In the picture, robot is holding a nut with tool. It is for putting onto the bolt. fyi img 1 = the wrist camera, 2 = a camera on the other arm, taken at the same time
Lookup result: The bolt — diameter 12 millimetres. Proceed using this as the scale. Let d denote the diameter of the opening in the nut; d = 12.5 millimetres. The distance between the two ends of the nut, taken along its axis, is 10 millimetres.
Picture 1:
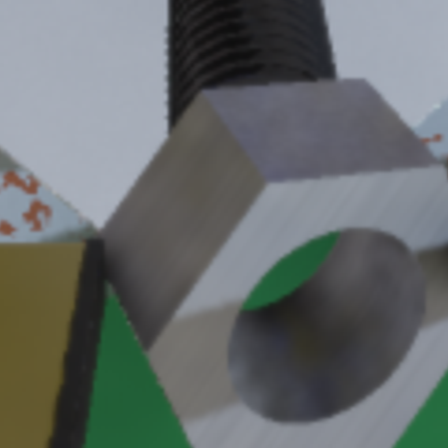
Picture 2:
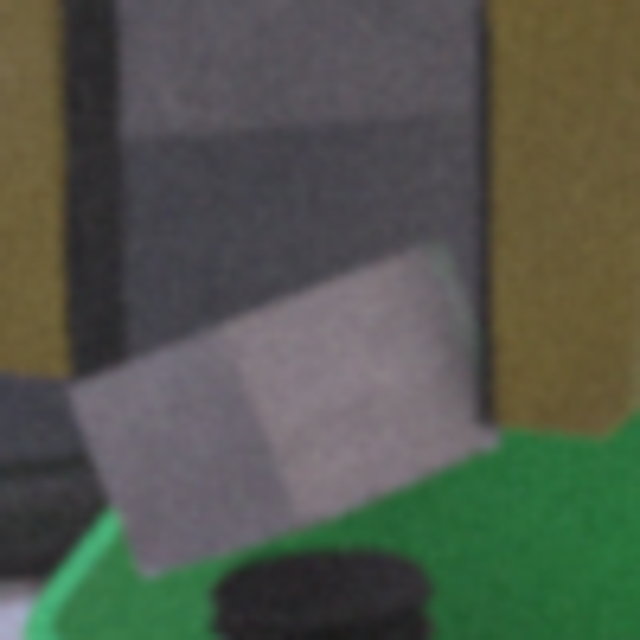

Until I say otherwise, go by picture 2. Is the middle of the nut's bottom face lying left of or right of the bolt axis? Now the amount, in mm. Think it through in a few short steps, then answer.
Leading end at [334, 496], bolt at [318, 577]
Gap along the axis ≈ 3.8 mm
Pushed straight on, it lands at [340, 567]
Its miss has a component of 22.9 px right
Scale that way ≈ 19.4 px/mm
Offset = 22.9 / 19.4 = 1.2 mm
So: Right, 1.2 mm
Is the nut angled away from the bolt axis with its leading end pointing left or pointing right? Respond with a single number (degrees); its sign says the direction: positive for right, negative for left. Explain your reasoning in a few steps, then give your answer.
Leading end at [334, 496]
10 mm back along its center line: [262, 316]
If it were straight, that would be at [319, 305]
The difference has a component of 57.8 px left
At about 19.67 px/mm, that's 57.8 / 19.67 = 2.9 mm
Its back end leans asin(2.9 / 10) = 17° that way, so its leading end points right
So: 17
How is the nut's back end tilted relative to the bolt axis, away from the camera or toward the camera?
Away
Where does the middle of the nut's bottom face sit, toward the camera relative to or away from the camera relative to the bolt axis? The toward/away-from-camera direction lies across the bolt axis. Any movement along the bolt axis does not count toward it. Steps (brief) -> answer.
Picture 2: leading end at [334, 496], bolt at [318, 577]
Picture 1: leading end at [258, 221], bolt at [260, 159]
Let g be the gap along the axis, d the offset away from picture 2's camera, and s the offset to the right in picture 2
s ≈ 1.2 mm
In picture 2 it looks 4.1 mm out along the axis: 0.95 g + 0.3 d = 4.1
In picture 1 it looks 3.6 mm out along the axis: 0.55 g + 0.77 d + 0.31 s = 3.6
Solving: g = 3.9 mm, d = 1.4 mm
So: Away
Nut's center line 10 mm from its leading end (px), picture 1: [328, 324]
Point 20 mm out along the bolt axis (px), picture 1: [283, 380]
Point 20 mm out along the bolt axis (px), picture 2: [286, 190]
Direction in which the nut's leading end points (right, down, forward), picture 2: [0.37, 0.93, 0.00]
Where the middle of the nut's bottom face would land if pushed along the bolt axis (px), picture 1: [254, 185]
